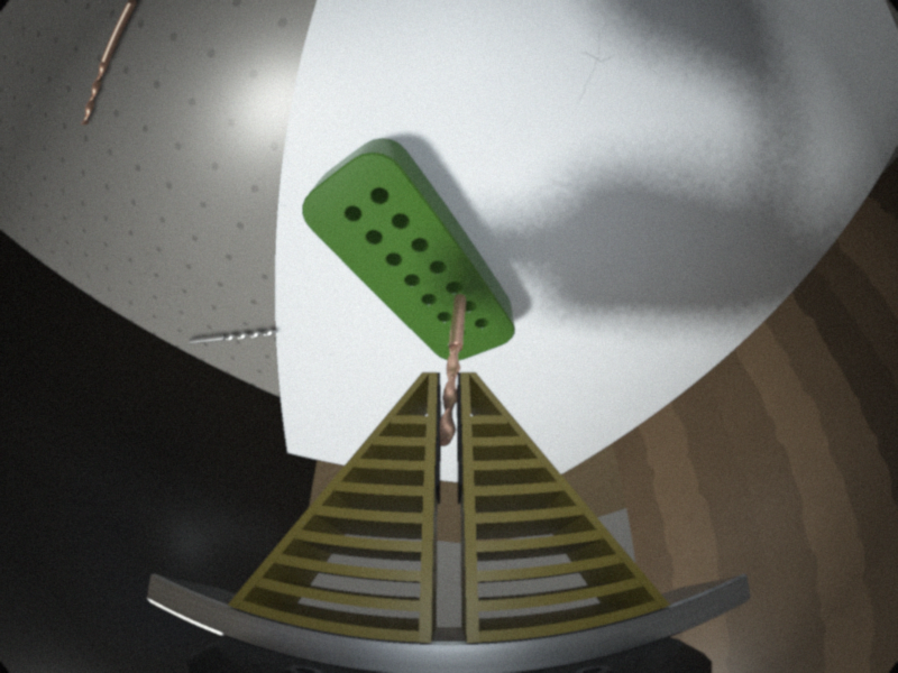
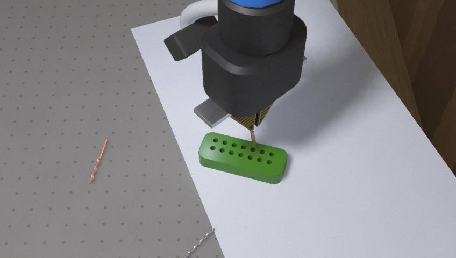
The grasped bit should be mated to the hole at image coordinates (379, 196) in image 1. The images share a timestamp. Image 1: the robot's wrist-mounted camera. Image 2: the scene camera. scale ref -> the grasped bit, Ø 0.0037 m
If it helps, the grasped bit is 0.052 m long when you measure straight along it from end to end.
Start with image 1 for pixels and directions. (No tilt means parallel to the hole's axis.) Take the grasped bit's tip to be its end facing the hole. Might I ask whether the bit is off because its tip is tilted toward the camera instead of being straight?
No
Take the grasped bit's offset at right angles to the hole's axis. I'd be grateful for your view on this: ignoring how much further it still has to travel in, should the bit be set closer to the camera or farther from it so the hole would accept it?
closer
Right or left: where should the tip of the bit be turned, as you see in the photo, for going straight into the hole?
left
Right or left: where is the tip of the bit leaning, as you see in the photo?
right
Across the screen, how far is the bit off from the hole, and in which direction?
26 mm to the right
